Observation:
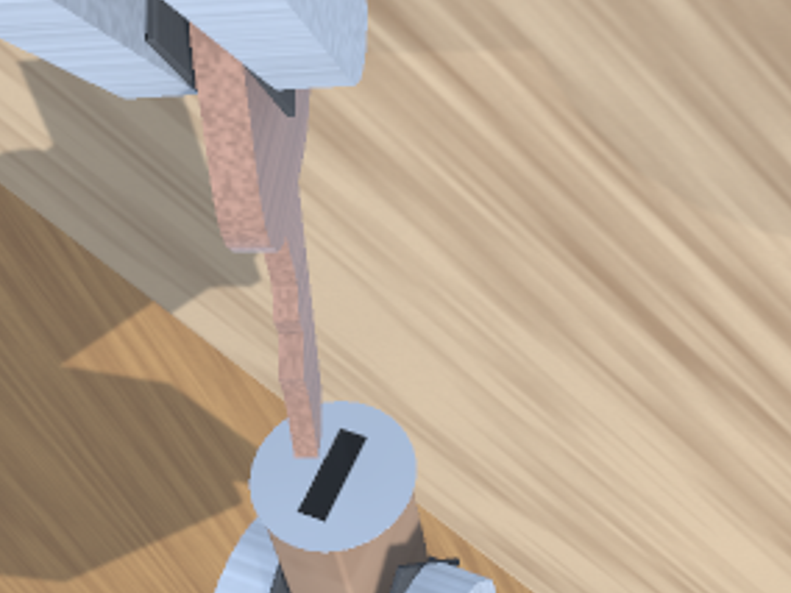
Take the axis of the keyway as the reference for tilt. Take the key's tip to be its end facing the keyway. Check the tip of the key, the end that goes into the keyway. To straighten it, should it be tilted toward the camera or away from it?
Away from it
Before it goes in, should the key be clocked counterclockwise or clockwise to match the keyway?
clockwise
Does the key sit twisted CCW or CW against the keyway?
It sits twisted 22° CCW.
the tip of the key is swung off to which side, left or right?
left
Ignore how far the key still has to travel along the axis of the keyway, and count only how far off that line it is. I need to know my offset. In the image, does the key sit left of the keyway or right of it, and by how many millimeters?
Left of it, 1 mm
